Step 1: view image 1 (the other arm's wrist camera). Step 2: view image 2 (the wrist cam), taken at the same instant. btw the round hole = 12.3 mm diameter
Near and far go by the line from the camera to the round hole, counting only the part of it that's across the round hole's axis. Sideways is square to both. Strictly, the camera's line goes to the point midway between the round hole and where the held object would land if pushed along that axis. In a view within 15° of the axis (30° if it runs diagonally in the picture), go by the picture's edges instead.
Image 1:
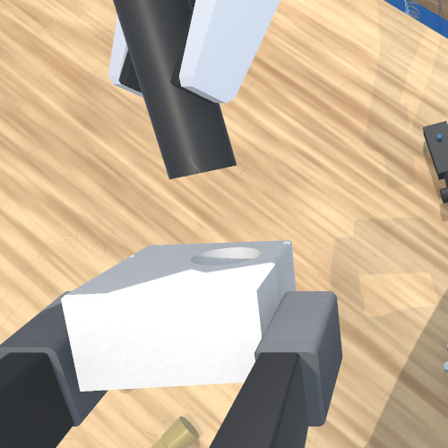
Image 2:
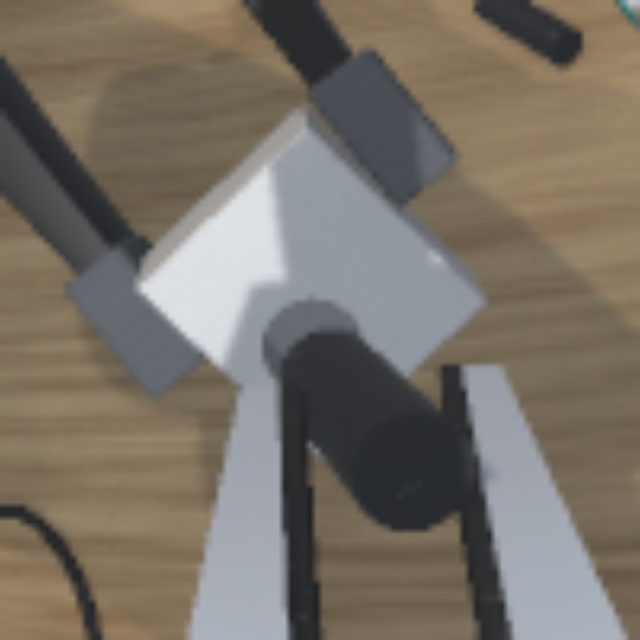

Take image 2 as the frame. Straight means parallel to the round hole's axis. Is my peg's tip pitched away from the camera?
Yes.

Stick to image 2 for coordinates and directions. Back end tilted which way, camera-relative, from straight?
Toward the camera.

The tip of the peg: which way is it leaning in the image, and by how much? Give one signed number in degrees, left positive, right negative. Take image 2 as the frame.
10.3°

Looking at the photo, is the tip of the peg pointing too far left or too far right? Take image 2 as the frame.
It's pointing too far left.

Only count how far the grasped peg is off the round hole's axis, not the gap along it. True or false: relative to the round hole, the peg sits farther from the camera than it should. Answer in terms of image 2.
False

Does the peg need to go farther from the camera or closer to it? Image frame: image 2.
Farther from the camera, by 1.4 mm.

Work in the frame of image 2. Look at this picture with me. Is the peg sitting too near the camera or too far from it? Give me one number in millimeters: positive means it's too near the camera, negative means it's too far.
+1.4 mm

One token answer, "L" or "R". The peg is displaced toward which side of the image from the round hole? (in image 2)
R

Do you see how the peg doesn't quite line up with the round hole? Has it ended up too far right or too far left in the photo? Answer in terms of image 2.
It's ended up too far right.

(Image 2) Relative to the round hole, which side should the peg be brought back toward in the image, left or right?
Left
